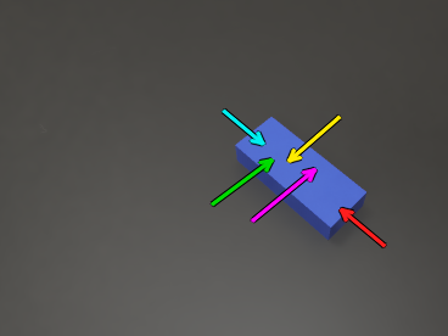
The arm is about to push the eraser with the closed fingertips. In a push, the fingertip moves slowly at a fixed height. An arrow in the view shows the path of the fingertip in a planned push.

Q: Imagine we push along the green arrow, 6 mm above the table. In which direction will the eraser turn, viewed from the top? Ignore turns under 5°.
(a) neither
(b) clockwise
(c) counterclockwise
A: b
